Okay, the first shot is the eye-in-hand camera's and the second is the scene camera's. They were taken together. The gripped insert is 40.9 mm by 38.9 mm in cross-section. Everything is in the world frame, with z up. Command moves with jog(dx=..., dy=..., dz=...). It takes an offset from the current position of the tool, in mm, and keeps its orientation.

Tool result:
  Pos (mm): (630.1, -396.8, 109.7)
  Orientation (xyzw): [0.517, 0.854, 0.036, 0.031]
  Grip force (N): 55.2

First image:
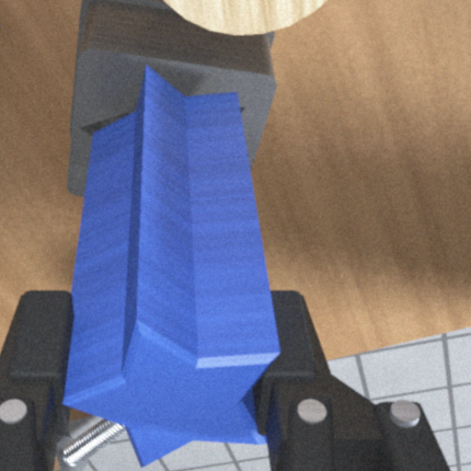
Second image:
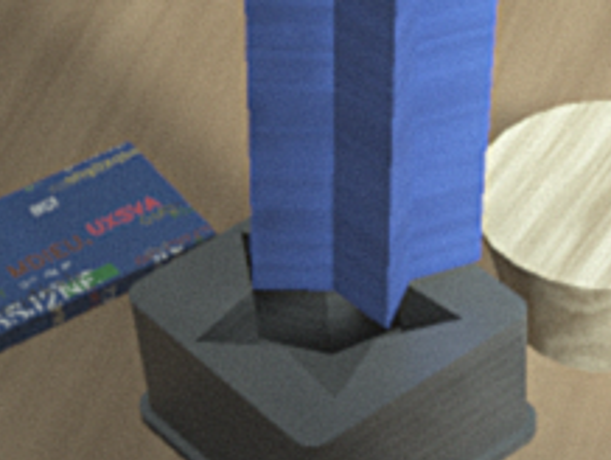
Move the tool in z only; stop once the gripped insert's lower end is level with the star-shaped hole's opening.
jog(dx=0.0, dy=0.0, dz=-5.9)
